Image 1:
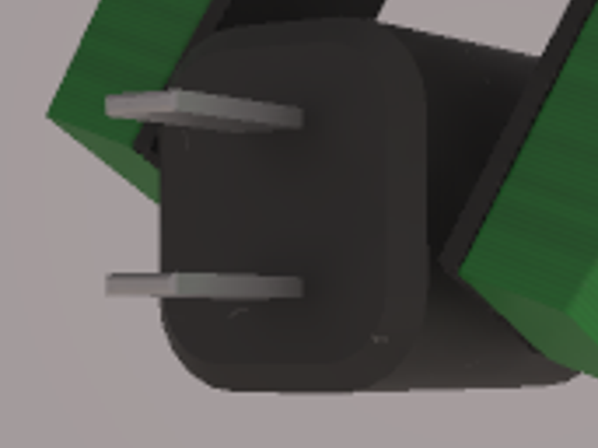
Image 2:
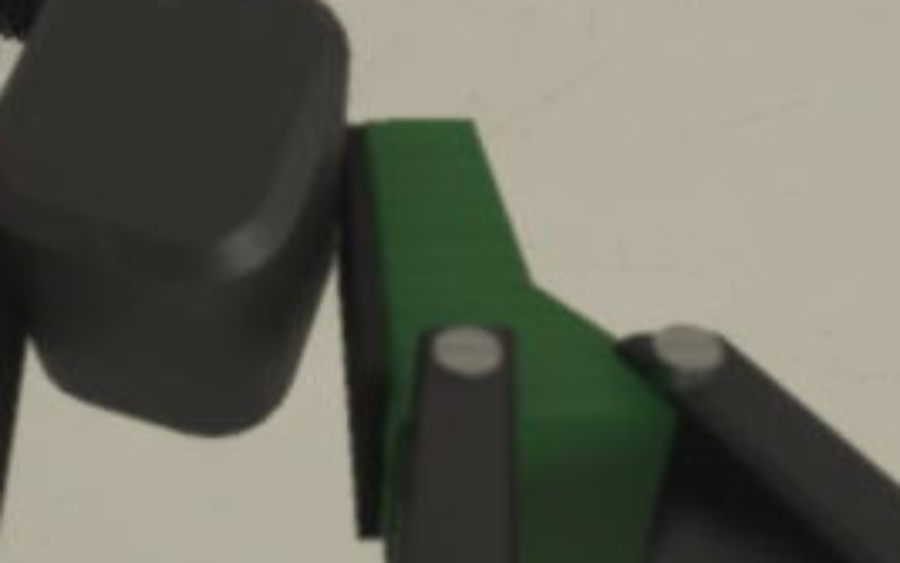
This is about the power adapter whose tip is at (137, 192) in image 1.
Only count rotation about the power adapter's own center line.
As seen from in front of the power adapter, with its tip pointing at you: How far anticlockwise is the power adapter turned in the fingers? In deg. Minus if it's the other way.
19

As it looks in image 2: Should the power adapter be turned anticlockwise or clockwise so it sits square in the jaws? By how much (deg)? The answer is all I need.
19° anticlockwise

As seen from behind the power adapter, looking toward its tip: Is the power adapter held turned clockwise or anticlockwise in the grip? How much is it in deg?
19° clockwise
